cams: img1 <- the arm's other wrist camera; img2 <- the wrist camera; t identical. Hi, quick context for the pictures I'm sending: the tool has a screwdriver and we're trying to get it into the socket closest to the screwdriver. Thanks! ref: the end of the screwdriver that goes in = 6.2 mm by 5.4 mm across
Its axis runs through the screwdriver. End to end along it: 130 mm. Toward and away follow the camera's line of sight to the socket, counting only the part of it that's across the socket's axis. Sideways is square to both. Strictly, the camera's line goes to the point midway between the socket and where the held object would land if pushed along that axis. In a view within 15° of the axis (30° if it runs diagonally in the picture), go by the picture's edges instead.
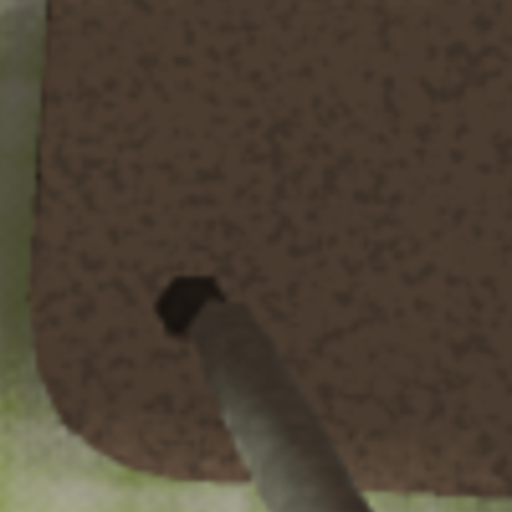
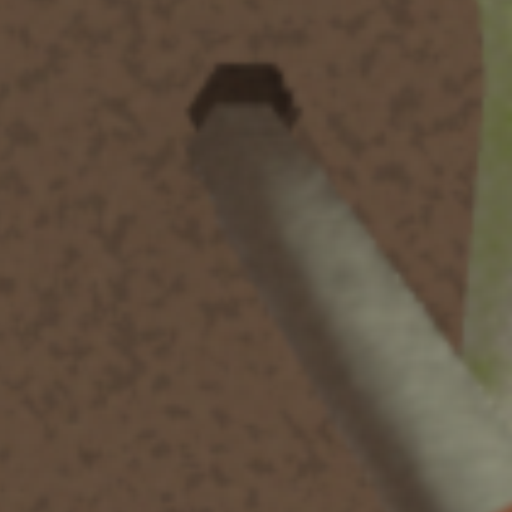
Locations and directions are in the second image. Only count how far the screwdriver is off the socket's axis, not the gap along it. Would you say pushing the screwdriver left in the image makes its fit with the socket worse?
Yes
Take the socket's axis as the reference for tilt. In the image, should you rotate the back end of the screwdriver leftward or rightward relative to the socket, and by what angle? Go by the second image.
Rightward, 2°
